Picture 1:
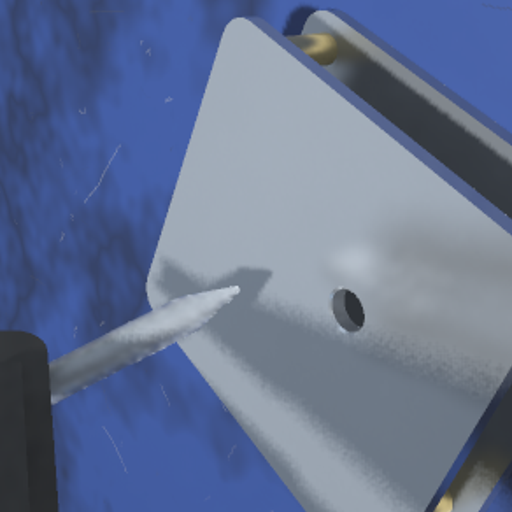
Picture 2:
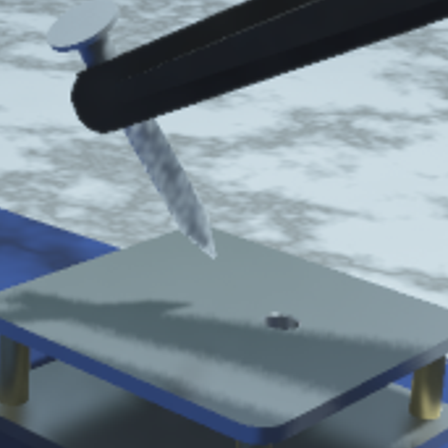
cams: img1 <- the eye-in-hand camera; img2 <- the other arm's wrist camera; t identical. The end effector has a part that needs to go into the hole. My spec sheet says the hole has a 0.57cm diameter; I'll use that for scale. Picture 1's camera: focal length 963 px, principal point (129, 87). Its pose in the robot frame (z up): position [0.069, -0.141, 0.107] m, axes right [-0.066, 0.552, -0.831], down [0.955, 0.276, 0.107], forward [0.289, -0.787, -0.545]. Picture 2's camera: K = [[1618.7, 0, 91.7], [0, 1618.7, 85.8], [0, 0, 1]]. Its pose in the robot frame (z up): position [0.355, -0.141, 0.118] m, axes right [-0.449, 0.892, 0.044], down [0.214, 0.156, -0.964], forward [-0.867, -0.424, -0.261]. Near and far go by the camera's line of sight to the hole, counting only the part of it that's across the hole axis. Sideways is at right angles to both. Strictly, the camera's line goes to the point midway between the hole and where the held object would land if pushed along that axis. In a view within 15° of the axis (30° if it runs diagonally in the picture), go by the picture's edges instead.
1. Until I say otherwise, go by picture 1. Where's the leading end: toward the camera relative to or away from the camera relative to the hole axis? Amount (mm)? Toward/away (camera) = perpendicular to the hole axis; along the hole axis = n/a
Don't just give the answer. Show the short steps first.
Picture 1: leading end at (239, 288), hole at (346, 311)
Picture 2: leading end at (213, 256), hole at (280, 321)
Let g be the gap along the axis, d the offset away from picture 1's camera, and s the offset downward in picture 1
s ≈ -6.8 mm
In picture 1 it looks 12.3 mm out along the axis: 0.74 g + 0.67 d + 0.02 s = 12.3
In picture 2 it looks 8.9 mm out along the axis: 0.92 g - 0.13 d - 0.37 s = 8.9
Solving: g = 8.3 mm, d = 9.4 mm
=> away, 9.4 mm

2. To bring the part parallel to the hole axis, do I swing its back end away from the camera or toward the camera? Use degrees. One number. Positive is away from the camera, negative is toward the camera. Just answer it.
-32

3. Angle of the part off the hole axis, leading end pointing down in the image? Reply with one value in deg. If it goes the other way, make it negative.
-10
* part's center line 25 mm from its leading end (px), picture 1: (71, 373)
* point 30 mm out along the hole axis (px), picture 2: (295, 136)
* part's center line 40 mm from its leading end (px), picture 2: (102, 60)
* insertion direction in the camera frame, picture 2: [-0.04, 0.96, 0.26]
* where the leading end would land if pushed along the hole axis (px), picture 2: (210, 306)
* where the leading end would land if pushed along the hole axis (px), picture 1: (284, 275)
